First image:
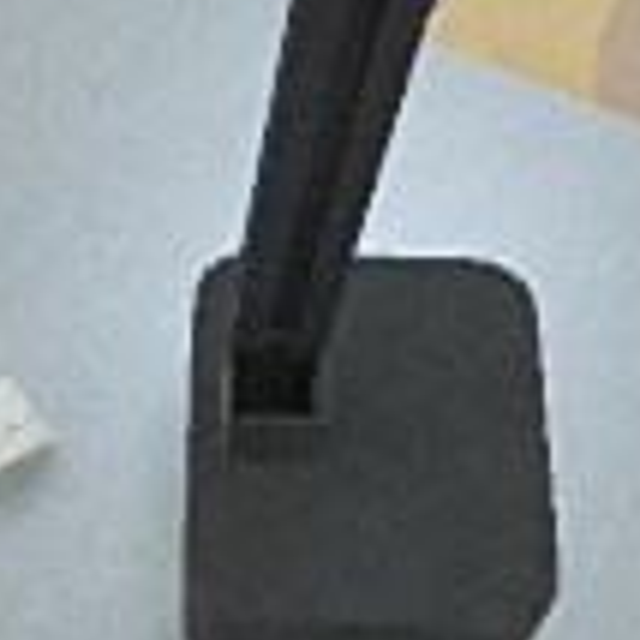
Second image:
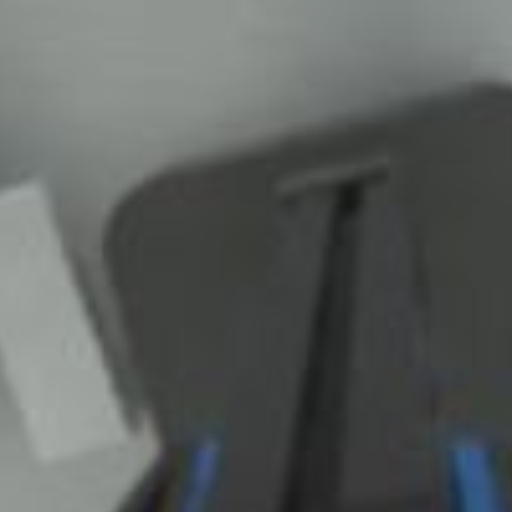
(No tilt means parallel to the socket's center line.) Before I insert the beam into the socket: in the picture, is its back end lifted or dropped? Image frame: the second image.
Dropped
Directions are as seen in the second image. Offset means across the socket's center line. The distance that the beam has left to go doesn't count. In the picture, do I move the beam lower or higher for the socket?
Move it lower in the picture.
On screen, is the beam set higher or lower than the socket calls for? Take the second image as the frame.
higher
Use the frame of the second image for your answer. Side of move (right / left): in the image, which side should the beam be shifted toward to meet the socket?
Left
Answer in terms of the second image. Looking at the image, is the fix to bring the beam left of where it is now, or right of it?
The fix is to bring it left.
